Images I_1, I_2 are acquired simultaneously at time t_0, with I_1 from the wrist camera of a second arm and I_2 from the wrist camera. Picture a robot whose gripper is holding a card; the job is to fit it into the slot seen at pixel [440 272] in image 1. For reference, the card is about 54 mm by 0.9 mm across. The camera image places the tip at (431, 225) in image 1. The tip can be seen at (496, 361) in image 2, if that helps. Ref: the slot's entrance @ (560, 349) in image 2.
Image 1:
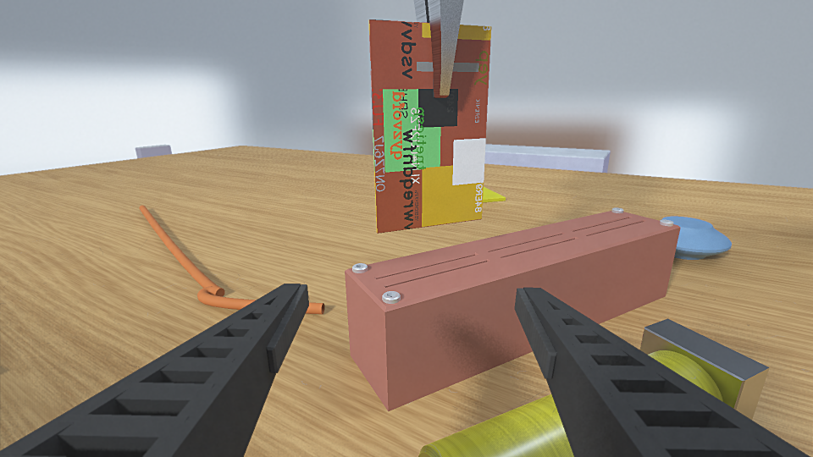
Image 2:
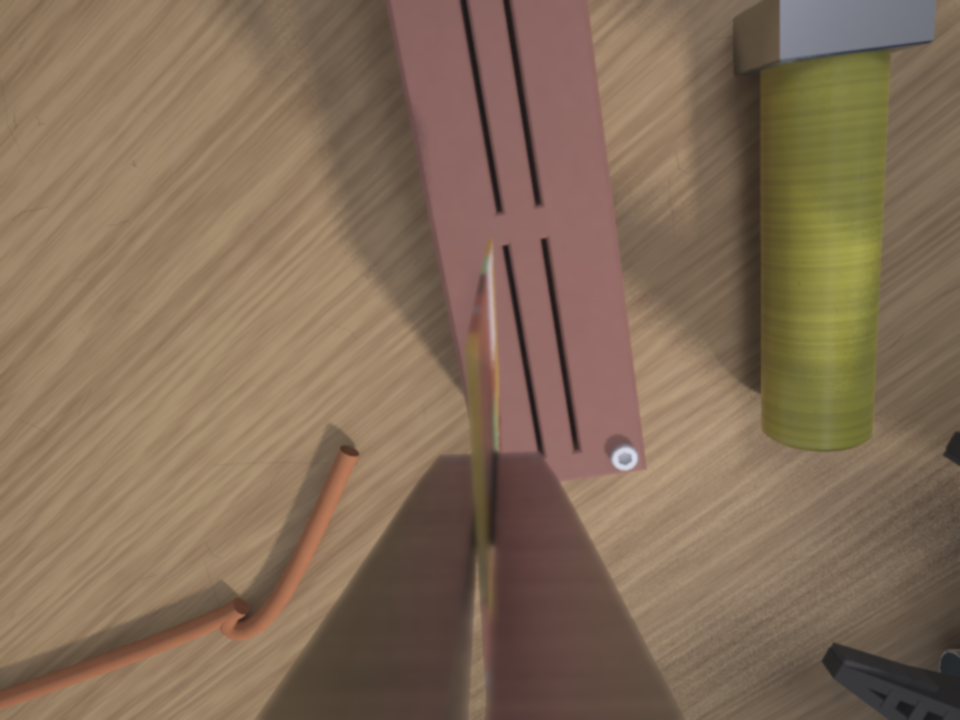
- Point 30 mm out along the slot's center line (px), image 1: (441, 207)
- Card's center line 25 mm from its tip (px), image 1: (432, 173)
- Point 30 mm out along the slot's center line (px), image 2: (572, 389)
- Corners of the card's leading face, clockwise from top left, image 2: (488, 244), (492, 244), (503, 467), (499, 467)
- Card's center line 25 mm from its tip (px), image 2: (494, 399)
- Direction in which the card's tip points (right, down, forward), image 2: [0.04, -0.29, 0.96]
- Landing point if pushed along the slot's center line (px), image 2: (497, 341)
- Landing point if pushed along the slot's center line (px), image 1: (431, 258)
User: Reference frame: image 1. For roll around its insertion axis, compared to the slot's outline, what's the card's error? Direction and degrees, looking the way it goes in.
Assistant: Clockwise 7°
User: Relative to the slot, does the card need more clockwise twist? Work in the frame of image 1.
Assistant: No.
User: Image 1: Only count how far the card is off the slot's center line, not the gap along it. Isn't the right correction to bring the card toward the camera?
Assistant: Yes
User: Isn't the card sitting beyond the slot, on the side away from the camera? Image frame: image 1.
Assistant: Yes
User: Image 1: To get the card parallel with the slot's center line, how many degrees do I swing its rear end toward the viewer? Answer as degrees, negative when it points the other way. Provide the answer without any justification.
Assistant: 0
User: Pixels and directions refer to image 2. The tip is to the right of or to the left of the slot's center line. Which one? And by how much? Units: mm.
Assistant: Left, 15.2 mm
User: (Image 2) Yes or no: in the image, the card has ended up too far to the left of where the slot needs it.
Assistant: Yes
